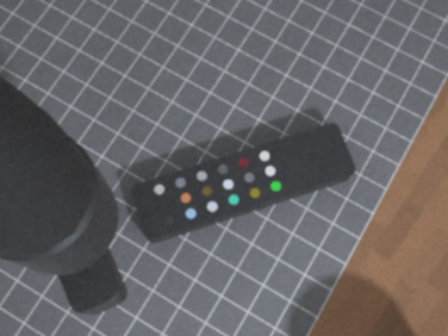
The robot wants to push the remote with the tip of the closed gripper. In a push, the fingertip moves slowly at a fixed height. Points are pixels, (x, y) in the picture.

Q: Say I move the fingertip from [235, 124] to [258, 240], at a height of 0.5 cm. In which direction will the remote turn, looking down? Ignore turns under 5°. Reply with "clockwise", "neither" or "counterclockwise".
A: clockwise
